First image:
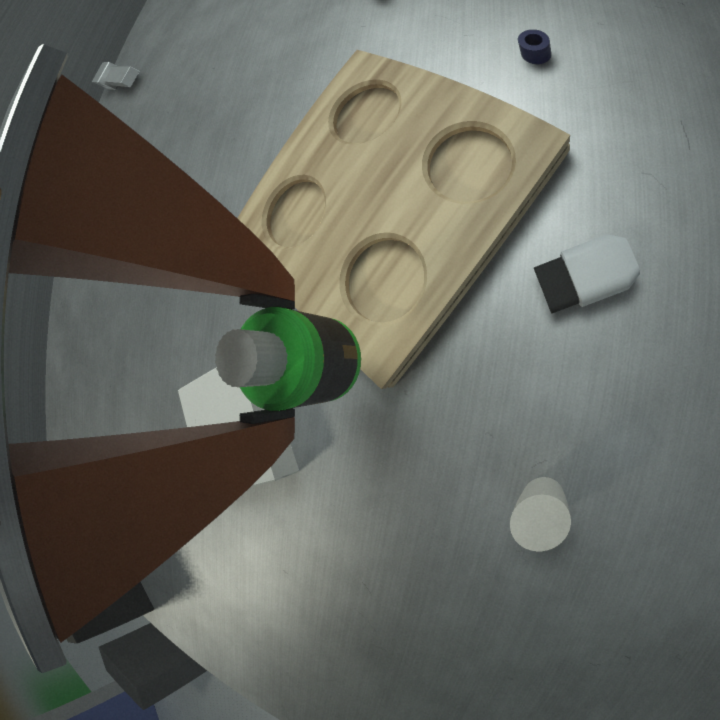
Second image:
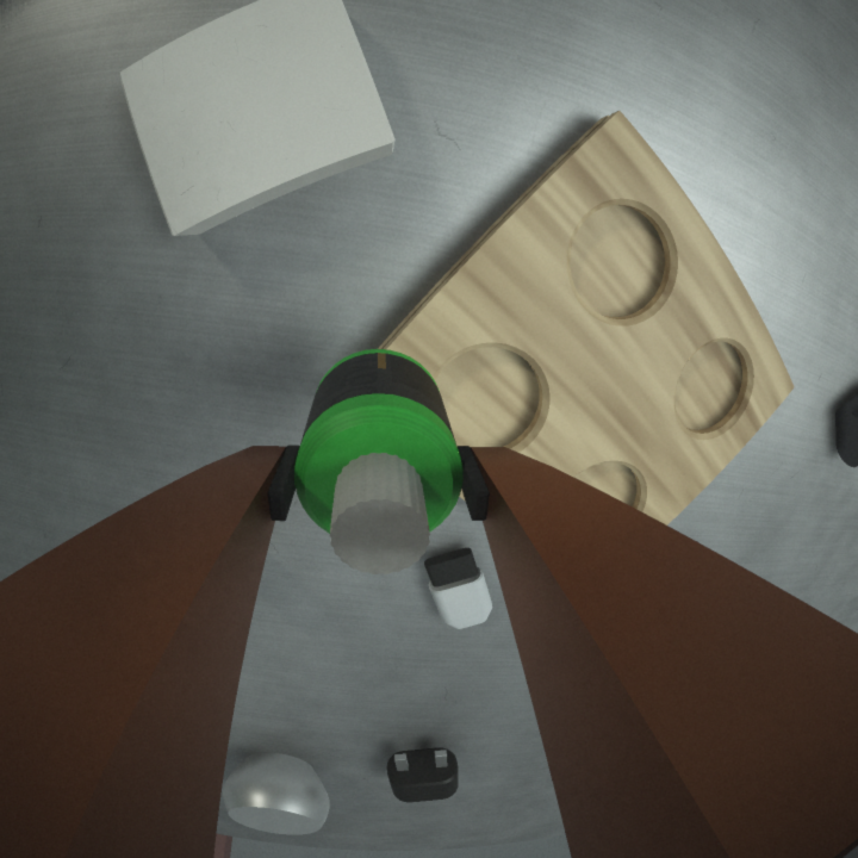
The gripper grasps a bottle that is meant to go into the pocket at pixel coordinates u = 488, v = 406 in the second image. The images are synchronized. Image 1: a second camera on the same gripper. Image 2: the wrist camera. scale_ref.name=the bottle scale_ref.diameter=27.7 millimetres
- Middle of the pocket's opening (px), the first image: (381, 278)
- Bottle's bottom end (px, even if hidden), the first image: (325, 359)
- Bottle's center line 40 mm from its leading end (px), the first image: (246, 358)
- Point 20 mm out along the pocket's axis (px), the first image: (356, 267)
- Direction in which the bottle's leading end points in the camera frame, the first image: [0.41, 0.01, 0.91]
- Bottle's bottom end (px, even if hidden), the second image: (377, 406)
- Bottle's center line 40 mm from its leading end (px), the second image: (379, 521)
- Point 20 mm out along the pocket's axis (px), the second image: (506, 435)
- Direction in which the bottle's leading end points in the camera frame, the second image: [-0.10, -0.46, 0.88]
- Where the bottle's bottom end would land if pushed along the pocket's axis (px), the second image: (378, 373)
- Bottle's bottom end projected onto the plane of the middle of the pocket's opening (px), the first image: (359, 359)

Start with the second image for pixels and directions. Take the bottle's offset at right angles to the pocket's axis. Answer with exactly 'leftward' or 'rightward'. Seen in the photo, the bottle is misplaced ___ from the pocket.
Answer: leftward

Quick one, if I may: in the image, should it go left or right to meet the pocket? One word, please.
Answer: right

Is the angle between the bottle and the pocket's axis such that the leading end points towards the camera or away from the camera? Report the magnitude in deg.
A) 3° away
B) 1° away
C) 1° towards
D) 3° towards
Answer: D

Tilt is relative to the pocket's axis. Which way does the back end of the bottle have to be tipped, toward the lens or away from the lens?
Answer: Toward the lens

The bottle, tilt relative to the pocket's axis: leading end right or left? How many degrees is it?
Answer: Right, 1°

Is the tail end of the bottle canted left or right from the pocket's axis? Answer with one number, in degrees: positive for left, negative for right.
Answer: +1

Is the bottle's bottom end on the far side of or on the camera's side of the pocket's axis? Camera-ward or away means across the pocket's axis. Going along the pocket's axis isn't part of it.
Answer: Camera's side
